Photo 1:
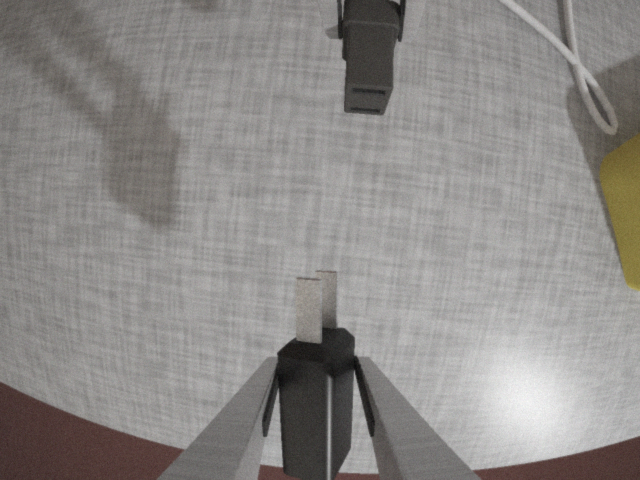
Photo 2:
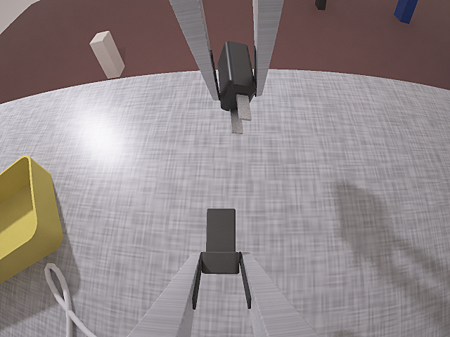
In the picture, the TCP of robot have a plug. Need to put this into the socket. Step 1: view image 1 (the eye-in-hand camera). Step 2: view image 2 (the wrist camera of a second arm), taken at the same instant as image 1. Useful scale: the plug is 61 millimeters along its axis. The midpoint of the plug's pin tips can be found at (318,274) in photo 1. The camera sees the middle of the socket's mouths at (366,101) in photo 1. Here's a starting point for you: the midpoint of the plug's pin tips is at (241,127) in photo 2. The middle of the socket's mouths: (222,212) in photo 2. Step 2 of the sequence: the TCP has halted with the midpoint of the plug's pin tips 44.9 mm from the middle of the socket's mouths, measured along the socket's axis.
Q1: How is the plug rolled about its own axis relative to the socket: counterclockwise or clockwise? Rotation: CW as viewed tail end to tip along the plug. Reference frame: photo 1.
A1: Counterclockwise
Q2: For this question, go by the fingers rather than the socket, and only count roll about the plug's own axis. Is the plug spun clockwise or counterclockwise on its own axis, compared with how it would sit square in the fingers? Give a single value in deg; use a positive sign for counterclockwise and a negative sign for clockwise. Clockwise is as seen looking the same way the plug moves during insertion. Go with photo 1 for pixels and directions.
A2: 21
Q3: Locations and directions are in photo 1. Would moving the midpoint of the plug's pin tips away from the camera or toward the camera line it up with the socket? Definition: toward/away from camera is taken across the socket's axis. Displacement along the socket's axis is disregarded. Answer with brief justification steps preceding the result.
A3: Photo 1: tip at (318,274), socket at (366,101)
Photo 2: tip at (241,127), socket at (222,212)
Let g be the gap along the axis, d the offset away from photo 1's camera, and s the offset to the right in photo 1
s ≈ -9.2 mm
In photo 1 it looks 42.8 mm out along the axis: 0.92 g + 0.39 d + 0.02 s = 42.8
In photo 2 it looks 43.5 mm out along the axis: 0.98 g - 0.19 d - 0.01 s = 43.5
Solving: g = 45.1 mm, d = 3.9 mm
=> Toward
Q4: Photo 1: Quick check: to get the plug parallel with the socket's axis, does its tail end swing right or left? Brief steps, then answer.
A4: Tip at (318,274)
50 mm back along its center line: (318,439)
If it were straight, that would be at (305,443)
The difference has a component of 12.4 px right
At about 3.44 px/mm, that's 12.4 / 3.44 = 3.6 mm
Its tail end leans asin(3.6 / 50) = 4° that way, so its tip points left
=> Left
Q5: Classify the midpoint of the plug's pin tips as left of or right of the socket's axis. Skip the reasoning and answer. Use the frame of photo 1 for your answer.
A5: Left
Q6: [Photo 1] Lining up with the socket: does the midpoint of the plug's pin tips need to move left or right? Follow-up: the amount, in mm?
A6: Right, 9.2 mm
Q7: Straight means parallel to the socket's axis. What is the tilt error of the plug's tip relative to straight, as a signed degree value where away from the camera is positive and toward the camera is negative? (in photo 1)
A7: -3°
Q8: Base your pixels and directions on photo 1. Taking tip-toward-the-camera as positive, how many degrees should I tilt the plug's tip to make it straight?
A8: -3 degrees
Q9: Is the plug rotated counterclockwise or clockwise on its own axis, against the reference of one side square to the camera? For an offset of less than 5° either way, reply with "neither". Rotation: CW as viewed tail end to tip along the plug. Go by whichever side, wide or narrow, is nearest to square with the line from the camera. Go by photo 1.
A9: Counterclockwise
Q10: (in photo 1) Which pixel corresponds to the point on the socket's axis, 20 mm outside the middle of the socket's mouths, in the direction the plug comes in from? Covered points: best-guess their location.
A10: (362,177)
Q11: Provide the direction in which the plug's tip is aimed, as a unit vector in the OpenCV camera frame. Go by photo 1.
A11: [0.00, -1.00, -0.06]
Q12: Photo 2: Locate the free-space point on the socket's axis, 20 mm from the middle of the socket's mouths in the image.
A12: (222,169)
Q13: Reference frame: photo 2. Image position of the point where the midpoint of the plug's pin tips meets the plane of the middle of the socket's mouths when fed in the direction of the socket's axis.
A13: (243,214)
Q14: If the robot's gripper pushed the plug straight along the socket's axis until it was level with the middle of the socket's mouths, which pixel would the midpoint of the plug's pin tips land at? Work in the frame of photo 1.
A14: (331,104)
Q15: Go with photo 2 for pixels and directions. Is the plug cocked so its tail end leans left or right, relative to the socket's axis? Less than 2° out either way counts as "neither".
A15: Left
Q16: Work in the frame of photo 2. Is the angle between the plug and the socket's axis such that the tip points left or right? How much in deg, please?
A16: Right, 4°
